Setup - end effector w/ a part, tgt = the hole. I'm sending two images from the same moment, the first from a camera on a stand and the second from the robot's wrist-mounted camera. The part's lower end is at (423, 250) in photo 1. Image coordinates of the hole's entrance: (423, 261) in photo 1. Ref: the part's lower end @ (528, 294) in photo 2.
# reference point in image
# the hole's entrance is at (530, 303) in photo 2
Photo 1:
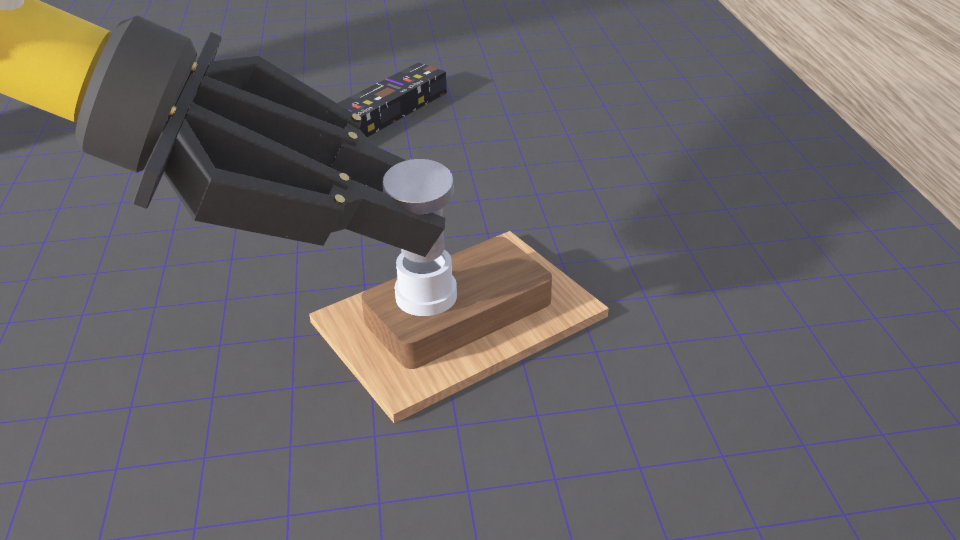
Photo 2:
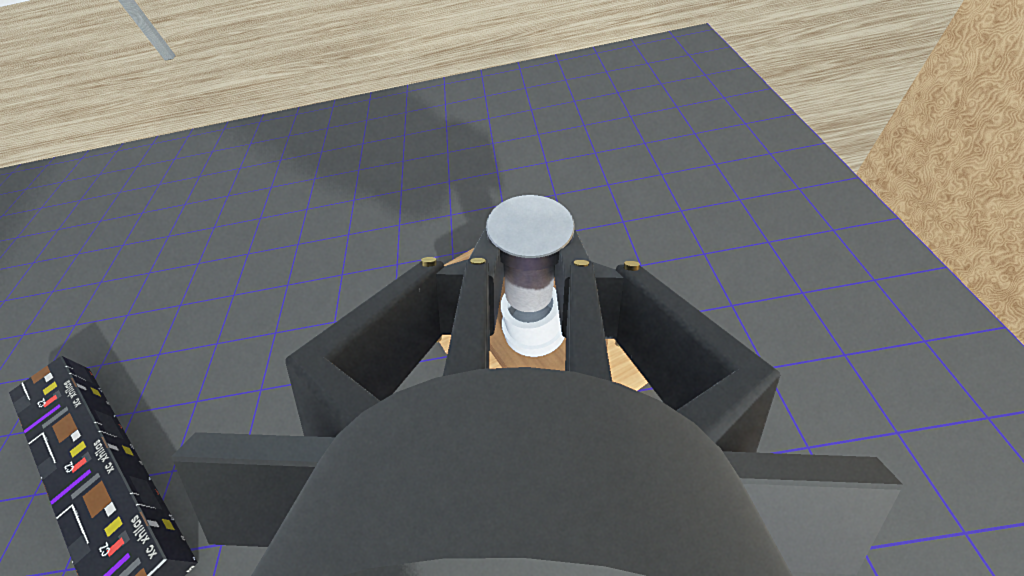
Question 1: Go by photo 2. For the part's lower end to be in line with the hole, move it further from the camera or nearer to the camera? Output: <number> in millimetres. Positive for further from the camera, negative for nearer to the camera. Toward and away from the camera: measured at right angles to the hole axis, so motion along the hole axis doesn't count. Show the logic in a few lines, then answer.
Photo 2: tip at (528, 294), hole at (530, 303)
Photo 1: tip at (423, 250), hole at (423, 261)
Let g be the gap along the axis, d the offset away from photo 2's camera, and s the offset to the right in photo 2
s ≈ 0.0 mm
In photo 2 it looks 3.8 mm out along the axis: 0.57 g + 0.82 d = 3.8
In photo 1 it looks 5.3 mm out along the axis: 0.81 g + 0.03 d - 0.59 s = 5.3
Solving: g = 6.5 mm, d = 0.1 mm
So: -0.1
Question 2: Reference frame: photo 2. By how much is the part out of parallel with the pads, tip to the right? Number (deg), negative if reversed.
0
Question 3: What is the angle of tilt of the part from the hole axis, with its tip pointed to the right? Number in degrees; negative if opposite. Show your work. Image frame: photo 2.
Tip at (528, 294)
30 mm back along its center line: (529, 250)
If it were straight, that would be at (520, 251)
The difference has a component of 9.2 px to the right
At about 2.52 px/mm, that's 9.2 / 2.52 = 3.7 mm
Its top leans asin(3.7 / 30) = 7° that way, so its tip points to the left
So: -7
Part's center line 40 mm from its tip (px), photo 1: (418, 187)
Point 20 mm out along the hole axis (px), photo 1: (421, 228)
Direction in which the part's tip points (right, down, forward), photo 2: [0.02, 0.60, 0.80]
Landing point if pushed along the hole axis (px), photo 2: (530, 303)
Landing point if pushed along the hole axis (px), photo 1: (423, 261)
